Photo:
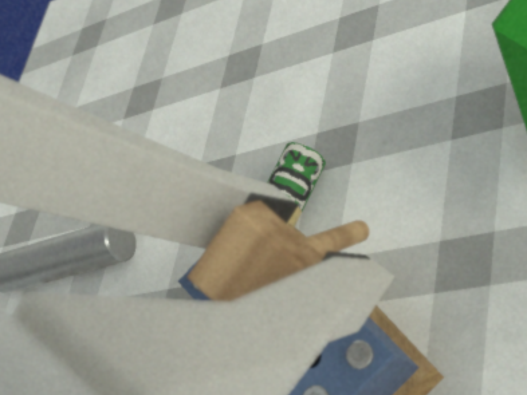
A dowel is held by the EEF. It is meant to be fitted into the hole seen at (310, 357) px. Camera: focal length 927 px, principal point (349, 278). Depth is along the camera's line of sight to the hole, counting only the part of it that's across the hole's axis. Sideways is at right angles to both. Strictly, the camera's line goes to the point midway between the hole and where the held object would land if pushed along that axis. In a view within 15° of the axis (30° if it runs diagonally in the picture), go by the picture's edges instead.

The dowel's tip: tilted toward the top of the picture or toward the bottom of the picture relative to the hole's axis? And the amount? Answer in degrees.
21° up
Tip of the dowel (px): (359, 230)
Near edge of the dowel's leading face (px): (369, 236)
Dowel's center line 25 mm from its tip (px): (315, 247)
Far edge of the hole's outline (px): (301, 351)
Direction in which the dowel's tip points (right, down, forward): [0.36, -0.18, 0.92]
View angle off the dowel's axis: 22°
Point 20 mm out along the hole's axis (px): (282, 347)
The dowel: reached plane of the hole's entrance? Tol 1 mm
No
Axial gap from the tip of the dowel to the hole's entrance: 9.4 mm
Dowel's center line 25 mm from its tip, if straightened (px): (328, 201)
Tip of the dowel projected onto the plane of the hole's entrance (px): (369, 240)
